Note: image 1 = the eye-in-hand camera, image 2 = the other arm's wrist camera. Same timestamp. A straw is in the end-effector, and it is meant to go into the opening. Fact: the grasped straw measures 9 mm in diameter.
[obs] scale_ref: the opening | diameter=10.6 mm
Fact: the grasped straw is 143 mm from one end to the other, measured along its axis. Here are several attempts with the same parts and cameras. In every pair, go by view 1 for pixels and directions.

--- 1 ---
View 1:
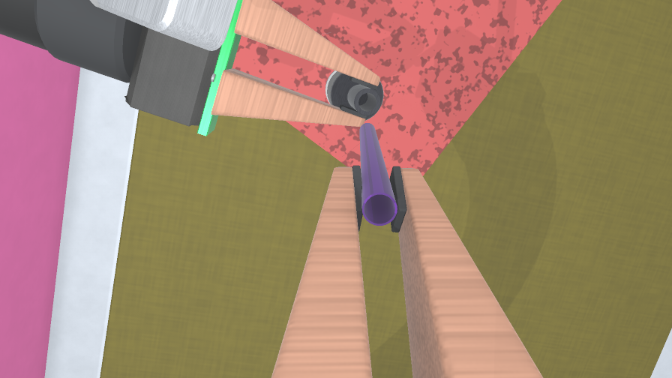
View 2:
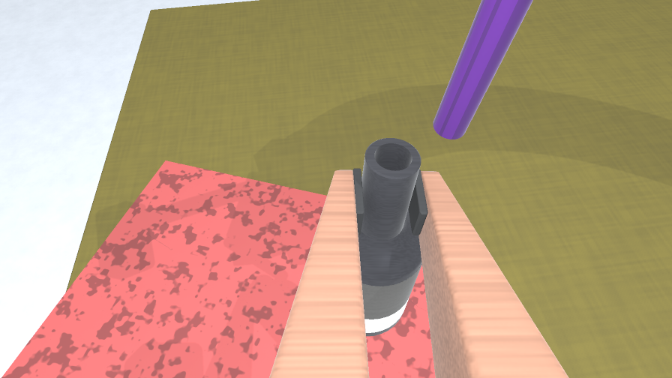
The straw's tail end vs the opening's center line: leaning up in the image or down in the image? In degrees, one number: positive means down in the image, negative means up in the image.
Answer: -2
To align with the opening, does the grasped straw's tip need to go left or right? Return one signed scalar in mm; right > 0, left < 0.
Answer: 1.1
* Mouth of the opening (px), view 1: [367, 102]
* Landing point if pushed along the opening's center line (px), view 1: [365, 128]
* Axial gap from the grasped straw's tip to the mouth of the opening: 7.9 mm

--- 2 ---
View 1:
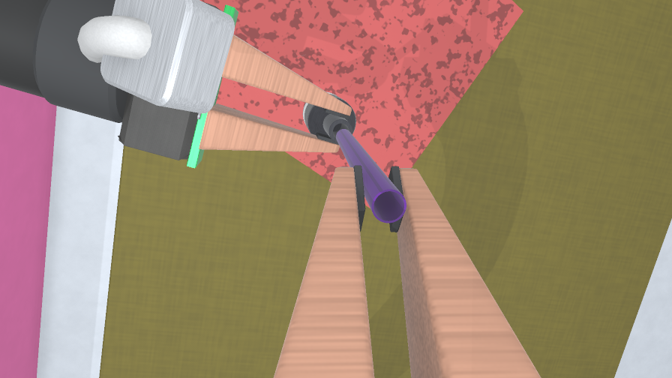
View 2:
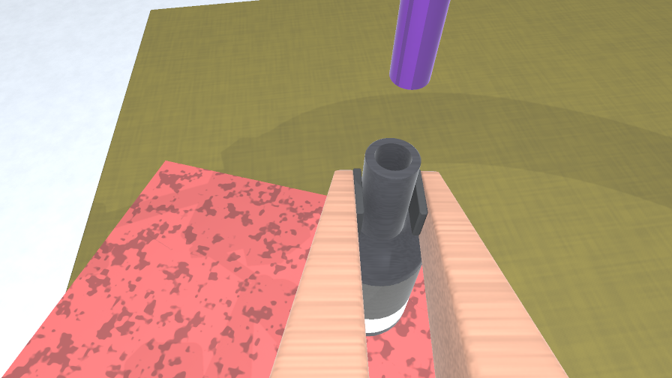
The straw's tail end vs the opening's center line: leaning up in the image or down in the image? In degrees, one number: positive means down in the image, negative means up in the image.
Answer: -3
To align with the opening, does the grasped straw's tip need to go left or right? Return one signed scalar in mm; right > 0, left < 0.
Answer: 3.3
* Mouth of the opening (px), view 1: [341, 131]
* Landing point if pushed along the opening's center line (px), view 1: [336, 128]
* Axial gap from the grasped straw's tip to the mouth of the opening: 30.0 mm

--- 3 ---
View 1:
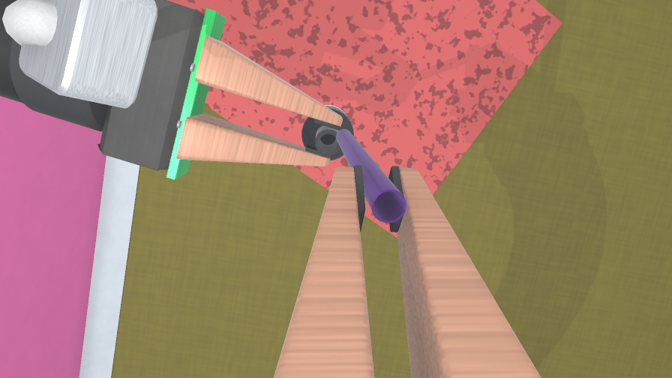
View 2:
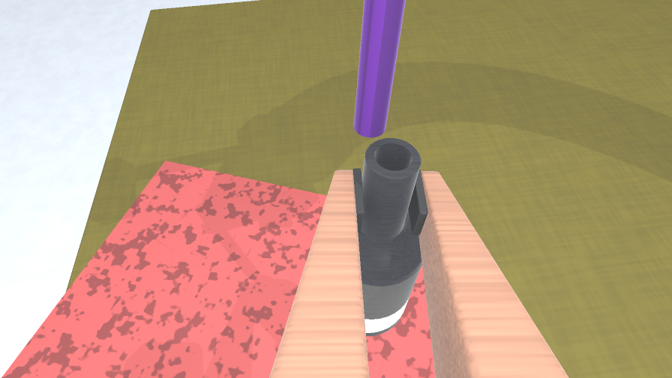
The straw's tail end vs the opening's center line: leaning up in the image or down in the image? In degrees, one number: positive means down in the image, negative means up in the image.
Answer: 0
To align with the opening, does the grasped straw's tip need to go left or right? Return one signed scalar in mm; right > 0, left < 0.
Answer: -8.9
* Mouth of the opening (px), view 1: [328, 142]
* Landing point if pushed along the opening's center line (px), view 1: [343, 135]
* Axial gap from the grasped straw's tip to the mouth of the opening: 4.4 mm
